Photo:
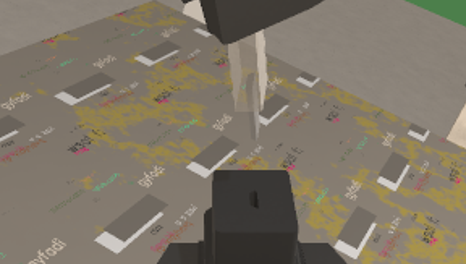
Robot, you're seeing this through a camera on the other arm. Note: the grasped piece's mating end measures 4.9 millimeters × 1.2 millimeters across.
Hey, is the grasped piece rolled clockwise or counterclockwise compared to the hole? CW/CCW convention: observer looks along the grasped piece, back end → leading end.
clockwise
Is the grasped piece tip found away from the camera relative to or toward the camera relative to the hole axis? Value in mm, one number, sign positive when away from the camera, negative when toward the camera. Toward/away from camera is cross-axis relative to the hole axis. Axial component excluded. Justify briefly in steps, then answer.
Leading end at (255, 132), hole at (253, 199)
Gap along the axis ≈ 9.6 mm
Pushed straight in, it lands at (252, 175)
Its miss has a component of 23.9 px away from the camera
Scale that way ≈ 3.26 px/mm
Offset = 23.9 / 3.26 = 7.3 mm
Final answer: 7.3
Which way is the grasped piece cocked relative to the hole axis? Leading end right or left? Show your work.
Leading end at (255, 132)
10 mm back along its center line: (251, 88)
If it were straight, that would be at (258, 84)
The difference has a component of 6.9 px left
At about 5.78 px/mm, that's 6.9 / 5.78 = 1.2 mm
Its back end leans asin(1.2 / 10) = 7° that way, so its leading end points right
Final answer: right
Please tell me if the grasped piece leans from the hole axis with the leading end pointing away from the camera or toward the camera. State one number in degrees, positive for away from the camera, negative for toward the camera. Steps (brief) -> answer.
Leading end at (255, 132)
10 mm back along its center line: (251, 88)
If it were straight, that would be at (258, 84)
The difference has a component of 3.4 px toward the camera
At about 2.86 px/mm, that's 3.4 / 2.86 = 1.2 mm
Its back end leans asin(1.2 / 10) = 7° that way, so its leading end points away from the camera
Final answer: 7
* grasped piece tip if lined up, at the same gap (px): (256, 156)
